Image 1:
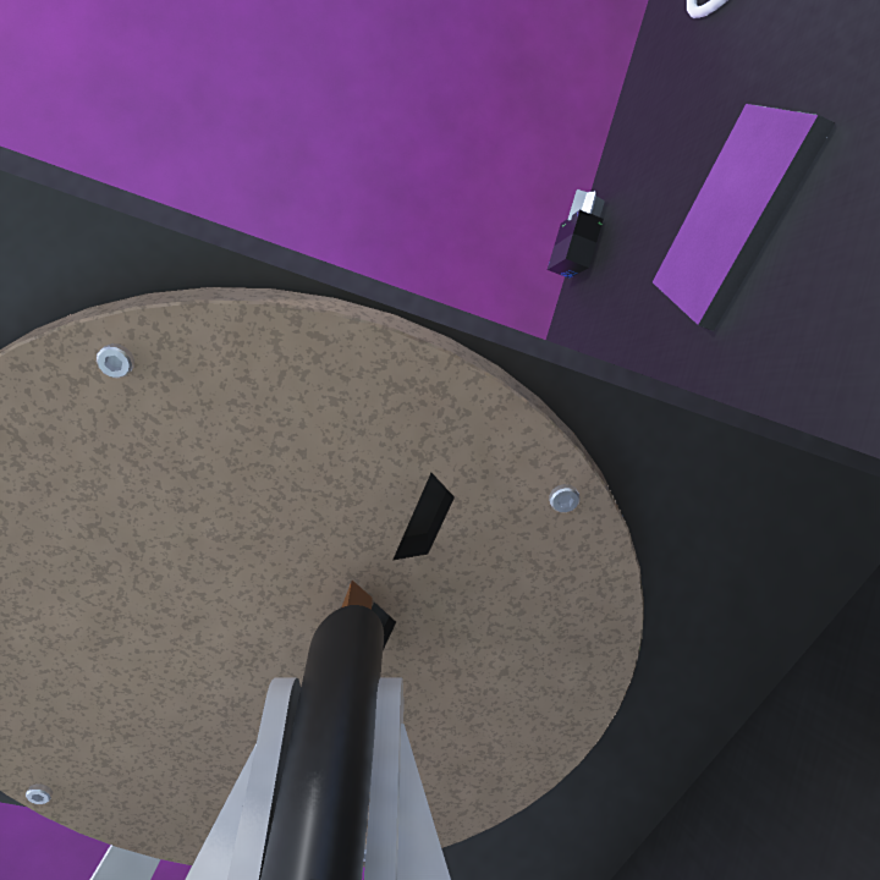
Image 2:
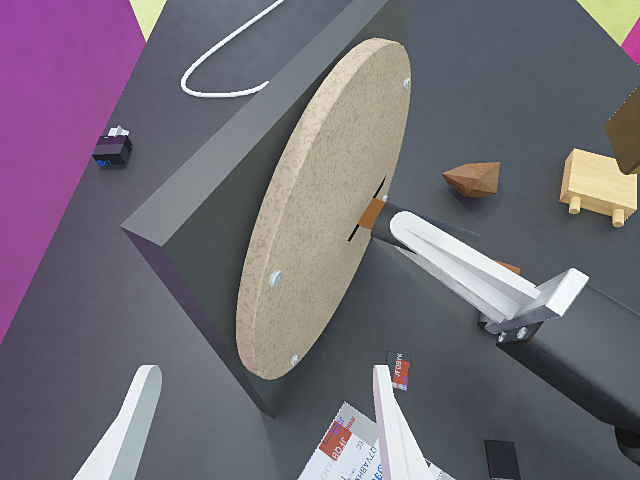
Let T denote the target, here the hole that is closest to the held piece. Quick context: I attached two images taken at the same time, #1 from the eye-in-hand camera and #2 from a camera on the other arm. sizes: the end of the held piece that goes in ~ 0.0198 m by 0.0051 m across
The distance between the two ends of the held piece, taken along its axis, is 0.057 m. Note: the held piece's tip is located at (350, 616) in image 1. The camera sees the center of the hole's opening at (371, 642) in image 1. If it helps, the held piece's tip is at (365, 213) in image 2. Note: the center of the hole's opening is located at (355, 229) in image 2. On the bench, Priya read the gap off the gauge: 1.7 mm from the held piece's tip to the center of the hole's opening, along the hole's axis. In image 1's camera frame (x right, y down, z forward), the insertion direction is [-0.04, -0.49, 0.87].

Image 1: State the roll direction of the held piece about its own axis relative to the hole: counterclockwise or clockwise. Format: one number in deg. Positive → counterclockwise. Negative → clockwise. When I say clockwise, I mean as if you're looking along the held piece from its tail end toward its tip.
+1
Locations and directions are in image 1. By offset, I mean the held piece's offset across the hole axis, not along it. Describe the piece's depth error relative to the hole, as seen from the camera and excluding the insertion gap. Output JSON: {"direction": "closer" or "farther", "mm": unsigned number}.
{"direction": "closer", "mm": 8}
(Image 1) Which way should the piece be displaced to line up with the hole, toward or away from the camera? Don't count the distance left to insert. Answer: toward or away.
away
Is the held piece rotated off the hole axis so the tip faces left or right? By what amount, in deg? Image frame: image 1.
right, 2°
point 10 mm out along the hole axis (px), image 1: (369, 680)
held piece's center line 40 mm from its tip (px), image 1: (322, 805)
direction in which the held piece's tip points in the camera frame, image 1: [0.00, -0.50, 0.87]
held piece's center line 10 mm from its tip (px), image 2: (382, 220)
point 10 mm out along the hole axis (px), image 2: (373, 236)
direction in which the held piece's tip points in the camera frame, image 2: [-0.87, -0.37, 0.32]
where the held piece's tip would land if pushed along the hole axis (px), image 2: (362, 212)
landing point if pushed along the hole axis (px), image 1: (351, 610)
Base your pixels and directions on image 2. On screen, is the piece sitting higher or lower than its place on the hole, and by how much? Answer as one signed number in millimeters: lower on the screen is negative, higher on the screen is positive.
+10 mm
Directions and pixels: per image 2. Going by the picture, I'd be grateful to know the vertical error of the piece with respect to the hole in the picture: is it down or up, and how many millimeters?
Up, 10 mm
